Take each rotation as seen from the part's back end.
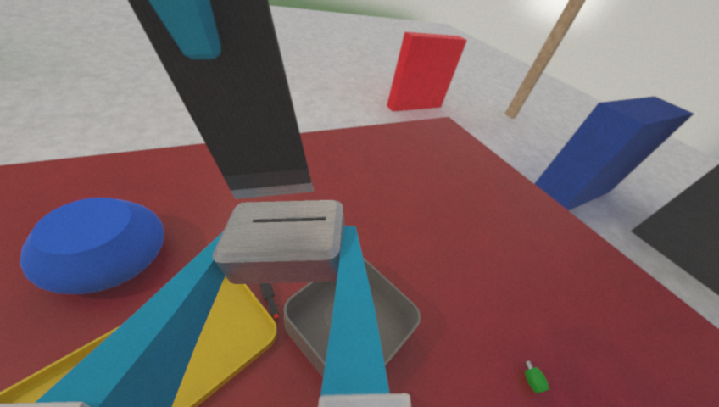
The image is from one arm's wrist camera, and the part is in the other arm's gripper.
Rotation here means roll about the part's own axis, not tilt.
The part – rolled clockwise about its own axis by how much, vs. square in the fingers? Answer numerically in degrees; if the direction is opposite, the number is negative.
-5
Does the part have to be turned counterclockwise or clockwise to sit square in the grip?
clockwise
